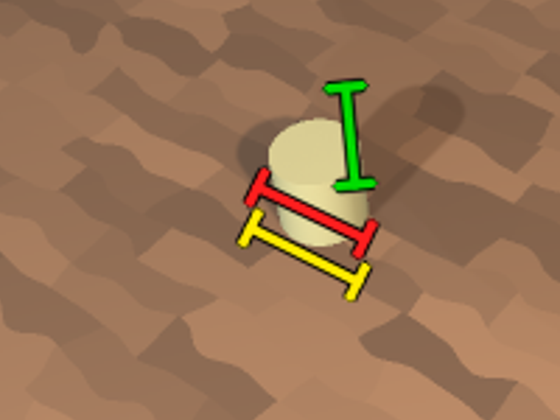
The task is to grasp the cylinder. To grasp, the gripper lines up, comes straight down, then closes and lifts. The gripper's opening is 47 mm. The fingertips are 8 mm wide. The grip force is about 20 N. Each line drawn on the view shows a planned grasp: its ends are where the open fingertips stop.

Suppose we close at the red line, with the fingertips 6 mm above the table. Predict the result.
It's held firmly, and lifts cleanly.
